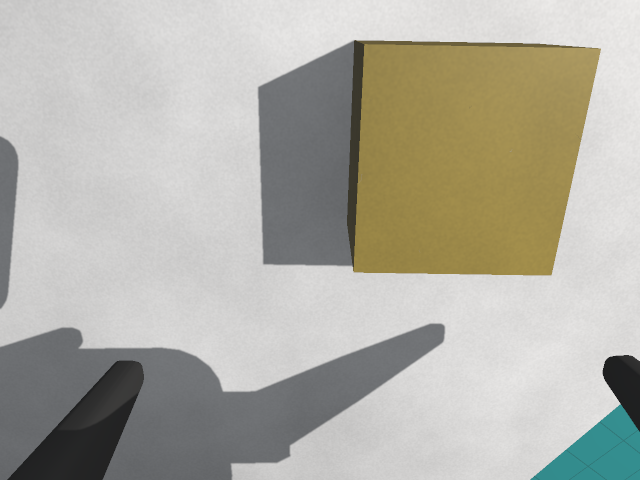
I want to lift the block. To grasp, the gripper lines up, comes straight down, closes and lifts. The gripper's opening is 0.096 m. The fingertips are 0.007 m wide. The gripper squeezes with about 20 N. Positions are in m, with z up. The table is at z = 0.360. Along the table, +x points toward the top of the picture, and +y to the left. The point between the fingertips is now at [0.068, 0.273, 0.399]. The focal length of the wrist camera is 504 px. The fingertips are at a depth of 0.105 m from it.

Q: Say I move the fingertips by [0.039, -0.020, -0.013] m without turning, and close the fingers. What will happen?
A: It's held firmly, and lifts cleanly.
